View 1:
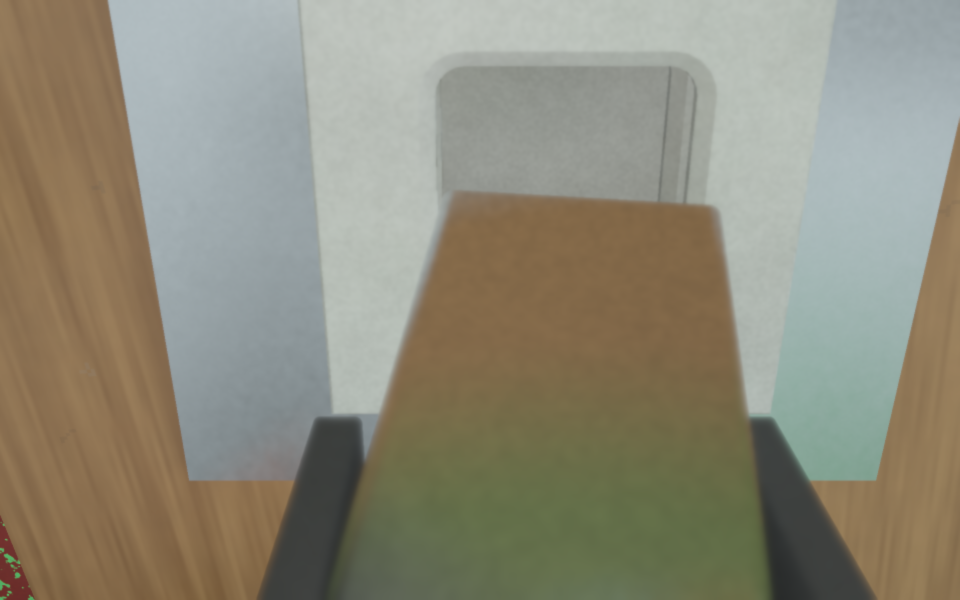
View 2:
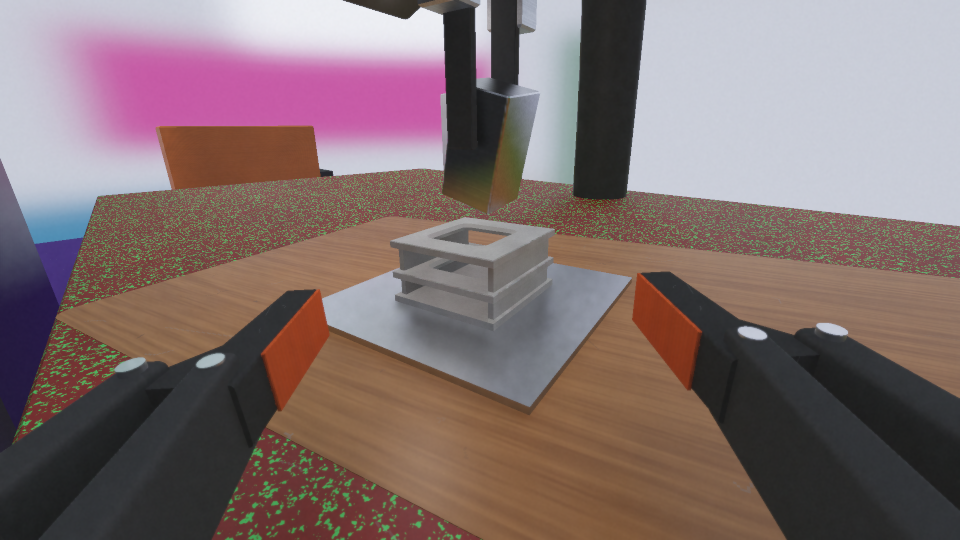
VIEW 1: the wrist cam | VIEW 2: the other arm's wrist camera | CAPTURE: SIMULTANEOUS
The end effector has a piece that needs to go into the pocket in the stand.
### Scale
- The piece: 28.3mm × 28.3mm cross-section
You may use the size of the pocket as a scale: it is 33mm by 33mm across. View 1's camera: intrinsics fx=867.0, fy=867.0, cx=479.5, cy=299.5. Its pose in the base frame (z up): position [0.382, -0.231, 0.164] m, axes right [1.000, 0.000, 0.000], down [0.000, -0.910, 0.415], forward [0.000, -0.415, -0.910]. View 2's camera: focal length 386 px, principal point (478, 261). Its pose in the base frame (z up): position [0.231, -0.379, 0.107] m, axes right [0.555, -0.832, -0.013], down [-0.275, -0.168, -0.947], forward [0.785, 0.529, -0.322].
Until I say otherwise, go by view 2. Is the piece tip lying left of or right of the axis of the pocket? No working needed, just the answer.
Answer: Right

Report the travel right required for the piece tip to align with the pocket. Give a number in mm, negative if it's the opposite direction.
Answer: -4.3

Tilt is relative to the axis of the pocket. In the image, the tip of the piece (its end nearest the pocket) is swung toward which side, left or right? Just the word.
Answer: left

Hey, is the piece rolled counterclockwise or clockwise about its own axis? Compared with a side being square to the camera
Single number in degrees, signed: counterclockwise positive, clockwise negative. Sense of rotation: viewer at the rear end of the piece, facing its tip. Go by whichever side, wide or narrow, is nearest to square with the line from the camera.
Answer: -31

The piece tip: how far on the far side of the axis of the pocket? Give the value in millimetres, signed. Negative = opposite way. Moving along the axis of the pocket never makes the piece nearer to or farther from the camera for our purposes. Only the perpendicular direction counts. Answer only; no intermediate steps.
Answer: -3.4

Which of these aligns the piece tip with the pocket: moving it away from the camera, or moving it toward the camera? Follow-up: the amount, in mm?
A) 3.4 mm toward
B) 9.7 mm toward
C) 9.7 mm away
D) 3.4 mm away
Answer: D

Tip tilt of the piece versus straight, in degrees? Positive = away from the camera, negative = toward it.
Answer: +16°

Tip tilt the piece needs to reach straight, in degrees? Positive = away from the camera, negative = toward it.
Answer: -16°
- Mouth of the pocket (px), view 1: (563, 198)
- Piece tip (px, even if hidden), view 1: (573, 300)
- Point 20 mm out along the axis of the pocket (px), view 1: (579, 254)
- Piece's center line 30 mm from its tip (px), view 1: (555, 527)
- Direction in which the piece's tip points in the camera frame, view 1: [0.13, -0.65, 0.75]
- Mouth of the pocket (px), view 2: (472, 233)
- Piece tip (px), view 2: (480, 196)
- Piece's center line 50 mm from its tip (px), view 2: (497, 90)
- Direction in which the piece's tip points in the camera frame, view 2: [-0.14, 0.82, 0.56]
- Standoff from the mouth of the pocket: 20.0 mm
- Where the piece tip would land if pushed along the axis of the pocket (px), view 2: (480, 235)
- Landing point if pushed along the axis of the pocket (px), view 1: (558, 237)

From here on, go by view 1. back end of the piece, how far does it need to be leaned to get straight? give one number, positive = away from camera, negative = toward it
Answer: -14°

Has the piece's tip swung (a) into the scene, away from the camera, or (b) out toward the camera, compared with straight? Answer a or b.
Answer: b
